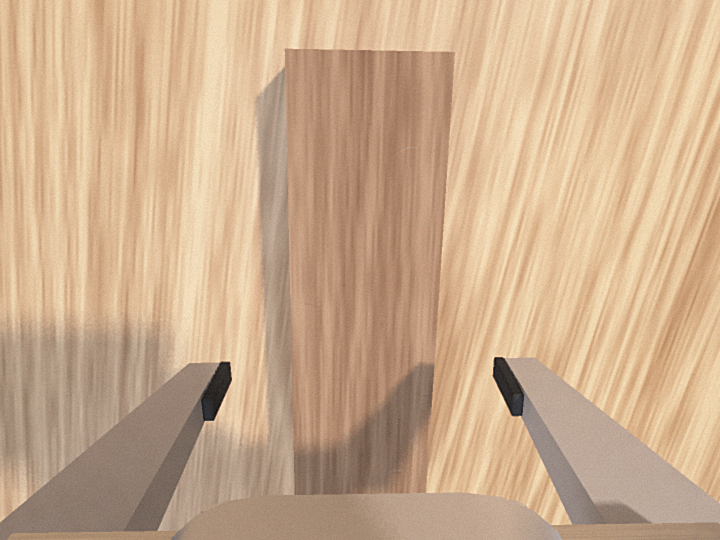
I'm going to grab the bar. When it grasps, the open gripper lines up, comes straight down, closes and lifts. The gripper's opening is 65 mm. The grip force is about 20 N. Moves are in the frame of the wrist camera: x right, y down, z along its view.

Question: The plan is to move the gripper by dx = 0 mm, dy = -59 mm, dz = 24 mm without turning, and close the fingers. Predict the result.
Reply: It's held firmly, and lifts cleanly.
